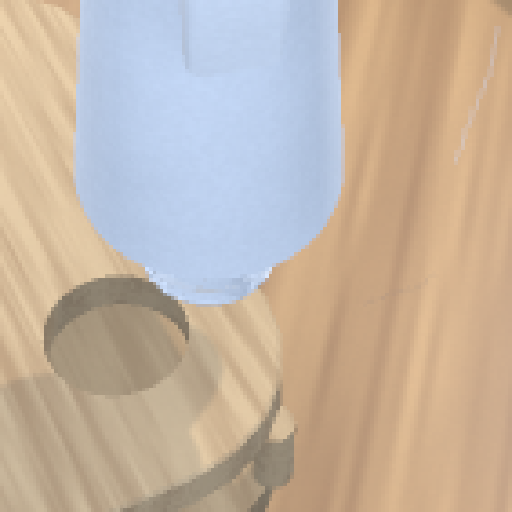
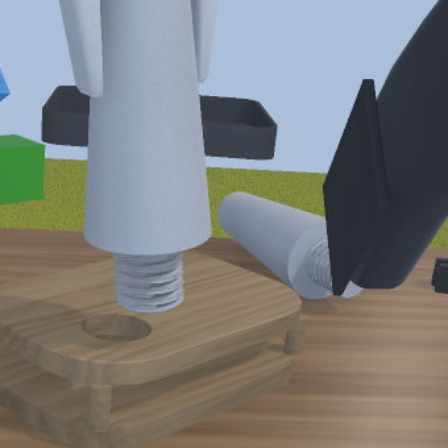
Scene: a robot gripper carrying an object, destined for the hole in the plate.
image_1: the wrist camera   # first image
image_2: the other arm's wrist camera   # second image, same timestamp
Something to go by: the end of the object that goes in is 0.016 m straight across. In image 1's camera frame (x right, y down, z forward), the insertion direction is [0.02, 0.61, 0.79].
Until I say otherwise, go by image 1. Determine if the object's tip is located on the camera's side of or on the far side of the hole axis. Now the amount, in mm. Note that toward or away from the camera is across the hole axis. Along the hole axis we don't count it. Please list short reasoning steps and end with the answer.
Image 1: bottom at [208, 247], hole at [116, 334]
Image 2: bottom at [149, 299], hole at [116, 327]
Let g be the gap along the axis, d the offset away from image 1's camera, and s the offset to the right in image 1
s ≈ 11.2 mm
In image 1 it looks 8.4 mm out along the axis: 0.58 g + 0.81 d - 0.04 s = 8.4
In image 2 it looks 6.7 mm out along the axis: 0.92 g + 0.15 d - 0.36 s = 6.7
Solving: g = 11.2 mm, d = 2.9 mm
So: 2.9 mm to the far side

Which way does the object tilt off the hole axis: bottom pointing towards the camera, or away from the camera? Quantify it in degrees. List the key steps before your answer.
Bottom at [208, 247]
20 mm back along its center line: [208, 142]
If it were straight, that would be at [205, 124]
The difference has a component of 16.6 px towards the camera
At about 7.34 px/mm, that's 16.6 / 7.34 = 2.3 mm
Its top leans asin(2.3 / 20) = 7° that way, so its bottom points away from the camera
So: 7 deg away
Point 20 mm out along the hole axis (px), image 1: [103, 223]
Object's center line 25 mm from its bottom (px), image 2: [146, 193]
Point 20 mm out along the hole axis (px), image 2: [122, 247]
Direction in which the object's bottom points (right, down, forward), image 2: [0.03, 0.92, 0.40]
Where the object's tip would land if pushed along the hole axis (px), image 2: [145, 344]
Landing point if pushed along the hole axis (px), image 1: [210, 307]

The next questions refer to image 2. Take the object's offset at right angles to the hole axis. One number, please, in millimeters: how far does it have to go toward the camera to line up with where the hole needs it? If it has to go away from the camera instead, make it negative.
-9.2 mm

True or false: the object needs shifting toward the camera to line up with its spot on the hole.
False
